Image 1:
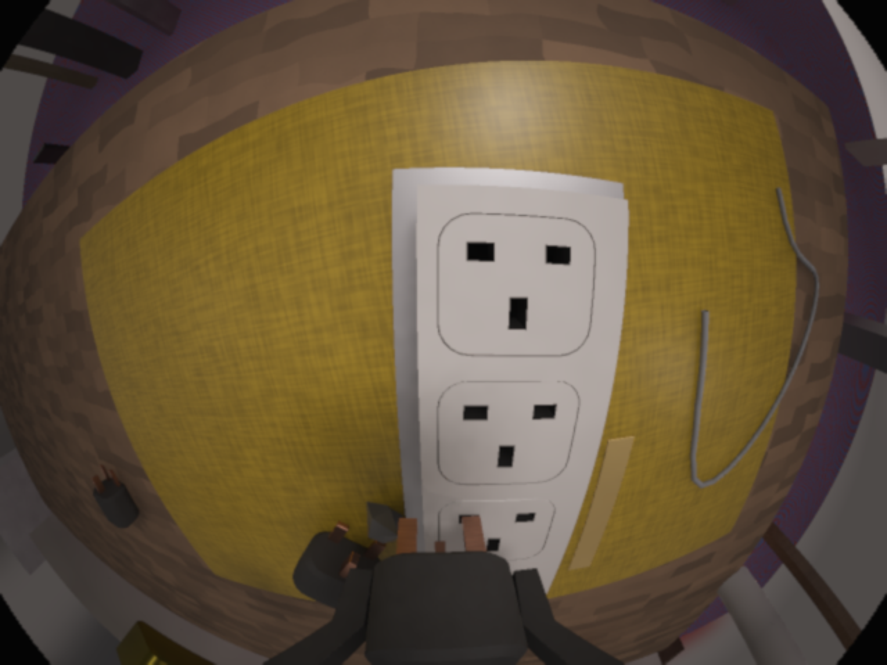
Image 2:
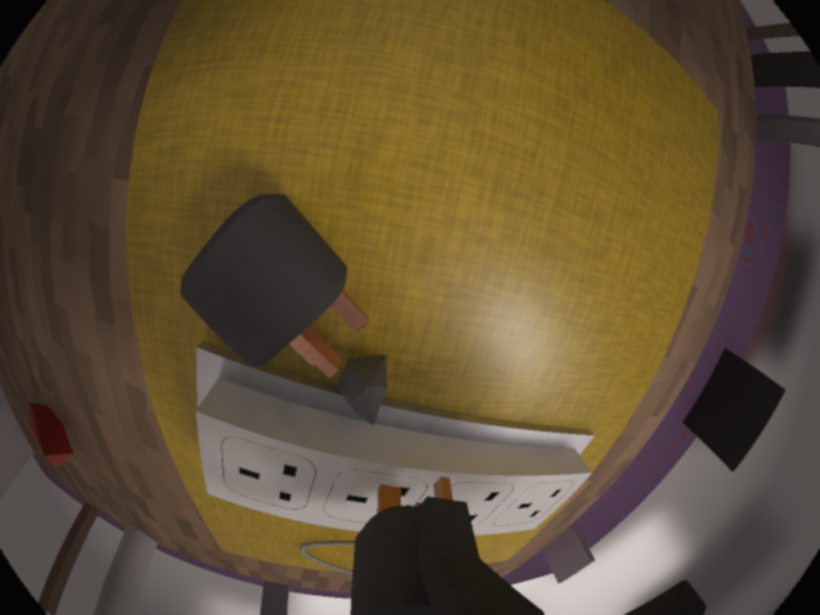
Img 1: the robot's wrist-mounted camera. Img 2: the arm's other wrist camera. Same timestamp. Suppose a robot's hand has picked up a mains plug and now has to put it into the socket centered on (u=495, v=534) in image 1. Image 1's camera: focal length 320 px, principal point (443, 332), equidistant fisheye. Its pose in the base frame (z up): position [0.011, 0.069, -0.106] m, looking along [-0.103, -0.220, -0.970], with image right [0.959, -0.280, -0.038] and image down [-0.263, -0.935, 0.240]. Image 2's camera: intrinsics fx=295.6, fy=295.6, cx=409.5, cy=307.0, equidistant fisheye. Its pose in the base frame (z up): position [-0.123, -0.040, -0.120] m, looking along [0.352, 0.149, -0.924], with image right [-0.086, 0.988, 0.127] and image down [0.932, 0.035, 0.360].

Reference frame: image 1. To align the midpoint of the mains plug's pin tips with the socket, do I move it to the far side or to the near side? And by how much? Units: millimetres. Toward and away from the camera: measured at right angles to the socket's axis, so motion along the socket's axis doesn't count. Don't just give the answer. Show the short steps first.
Image 1: tip at (439, 535), socket at (495, 534)
Image 2: tip at (407, 490), socket at (373, 501)
Let g be the gap along the axis, d the offset away from image 1's camera, and s the offset to the right in image 1
s ≈ -21.3 mm
In image 1 it looks -1.7 mm out along the axis: 0.77 g + 0.63 d + 0.06 s = -1.7
In image 2 it looks 13.6 mm across the axis (right is positive): -0.97 d - 0.25 s = 13.6
Solving: g = 6.4 mm, d = -8.5 mm
Answer: far side, 8.5 mm

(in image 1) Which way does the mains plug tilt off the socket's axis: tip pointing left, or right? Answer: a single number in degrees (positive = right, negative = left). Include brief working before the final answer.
Tip at (439, 535)
30 mm back along its center line: (443, 605)
If it were straight, that would be at (435, 602)
The difference has a component of 7.5 px right
At about 3.25 px/mm, that's 7.5 / 3.25 = 2.3 mm
Its rear end leans asin(2.3 / 30) = 4° that way, so its tip points left
Answer: -4

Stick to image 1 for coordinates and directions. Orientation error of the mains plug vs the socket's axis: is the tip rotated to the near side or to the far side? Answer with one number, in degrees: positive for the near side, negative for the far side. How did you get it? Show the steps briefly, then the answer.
Tip at (439, 535)
30 mm back along its center line: (443, 605)
If it were straight, that would be at (435, 602)
The difference has a component of 2.9 px to the far side
At about 1.36 px/mm, that's 2.9 / 1.36 = 2.1 mm
Its rear end leans asin(2.1 / 30) = 4° that way, so its tip points to the near side
Answer: 4
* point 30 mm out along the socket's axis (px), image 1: (501, 595)
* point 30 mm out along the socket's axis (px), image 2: (377, 560)
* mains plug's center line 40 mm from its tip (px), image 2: (411, 585)
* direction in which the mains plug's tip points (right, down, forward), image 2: [-0.04, -0.41, 0.91]
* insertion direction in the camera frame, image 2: [-0.13, -0.36, 0.92]
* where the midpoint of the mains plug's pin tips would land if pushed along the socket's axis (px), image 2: (405, 477)
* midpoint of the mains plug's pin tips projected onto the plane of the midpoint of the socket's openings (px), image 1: (440, 522)
